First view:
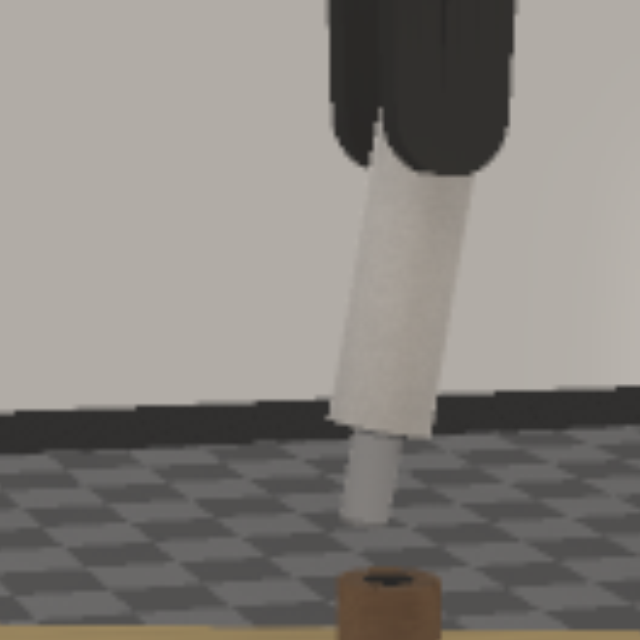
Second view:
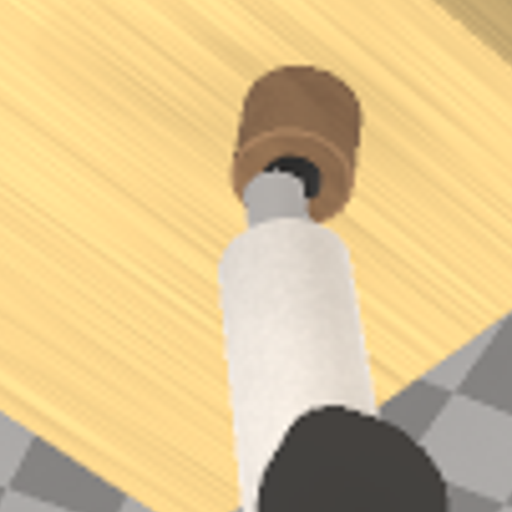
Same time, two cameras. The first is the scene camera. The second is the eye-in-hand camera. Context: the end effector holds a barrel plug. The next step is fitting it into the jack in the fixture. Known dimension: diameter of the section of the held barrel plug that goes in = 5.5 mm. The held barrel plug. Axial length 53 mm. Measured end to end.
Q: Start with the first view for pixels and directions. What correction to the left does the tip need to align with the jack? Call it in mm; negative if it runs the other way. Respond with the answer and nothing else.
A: -3
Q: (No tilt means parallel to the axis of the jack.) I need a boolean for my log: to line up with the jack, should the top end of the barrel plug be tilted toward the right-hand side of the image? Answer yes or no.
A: no
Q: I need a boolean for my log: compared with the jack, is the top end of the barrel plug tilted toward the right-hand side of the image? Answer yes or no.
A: yes
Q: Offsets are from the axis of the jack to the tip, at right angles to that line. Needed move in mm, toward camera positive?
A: 2 mm
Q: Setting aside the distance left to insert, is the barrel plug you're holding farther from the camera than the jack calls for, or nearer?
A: Farther
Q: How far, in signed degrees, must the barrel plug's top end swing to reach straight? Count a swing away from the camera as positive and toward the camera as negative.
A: -7°
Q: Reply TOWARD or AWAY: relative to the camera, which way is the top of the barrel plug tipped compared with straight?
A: AWAY
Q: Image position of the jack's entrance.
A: [389, 579]
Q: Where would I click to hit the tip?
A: [362, 526]
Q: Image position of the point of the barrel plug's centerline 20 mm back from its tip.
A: [392, 346]
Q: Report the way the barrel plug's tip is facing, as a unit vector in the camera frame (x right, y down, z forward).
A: [-0.18, 0.97, 0.17]
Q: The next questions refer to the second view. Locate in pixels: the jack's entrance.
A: [292, 179]
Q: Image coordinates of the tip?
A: [273, 188]
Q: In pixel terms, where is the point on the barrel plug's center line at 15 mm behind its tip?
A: [288, 300]
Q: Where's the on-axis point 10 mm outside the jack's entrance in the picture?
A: [281, 247]
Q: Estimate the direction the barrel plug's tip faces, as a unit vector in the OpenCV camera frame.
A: [-0.13, -0.65, 0.75]
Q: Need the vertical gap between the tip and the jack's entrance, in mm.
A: 6 mm
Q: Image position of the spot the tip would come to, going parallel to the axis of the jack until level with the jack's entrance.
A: [279, 151]
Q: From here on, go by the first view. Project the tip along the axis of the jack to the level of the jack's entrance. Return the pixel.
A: [361, 575]
